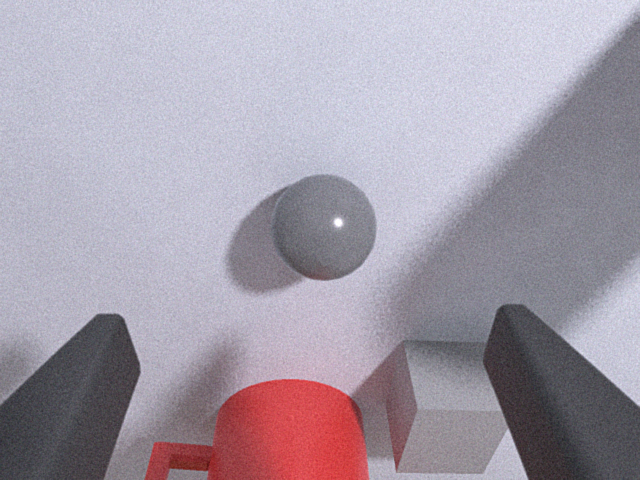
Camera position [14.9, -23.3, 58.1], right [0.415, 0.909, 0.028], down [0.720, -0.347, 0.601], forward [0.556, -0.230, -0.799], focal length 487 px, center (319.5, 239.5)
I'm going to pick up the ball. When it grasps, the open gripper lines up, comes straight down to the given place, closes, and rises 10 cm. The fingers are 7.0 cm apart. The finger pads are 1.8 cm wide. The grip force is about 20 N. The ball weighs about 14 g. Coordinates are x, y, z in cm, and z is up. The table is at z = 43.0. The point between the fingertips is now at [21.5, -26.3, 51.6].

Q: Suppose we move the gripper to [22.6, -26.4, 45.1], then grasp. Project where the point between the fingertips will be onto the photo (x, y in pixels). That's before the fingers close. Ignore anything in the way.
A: [321, 202]

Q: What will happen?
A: It's held firmly, and lifts cleanly.

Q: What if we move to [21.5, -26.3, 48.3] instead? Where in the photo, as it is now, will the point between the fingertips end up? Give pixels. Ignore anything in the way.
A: [310, 236]

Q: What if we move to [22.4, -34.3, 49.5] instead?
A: [64, 385]

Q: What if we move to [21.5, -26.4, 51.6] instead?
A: [307, 339]

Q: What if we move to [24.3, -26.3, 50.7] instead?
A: [360, 376]

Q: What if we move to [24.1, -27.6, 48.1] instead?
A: [307, 312]

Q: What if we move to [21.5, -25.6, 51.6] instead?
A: [343, 327]

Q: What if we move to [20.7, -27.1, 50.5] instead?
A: [260, 283]

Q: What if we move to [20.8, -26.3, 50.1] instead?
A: [297, 263]
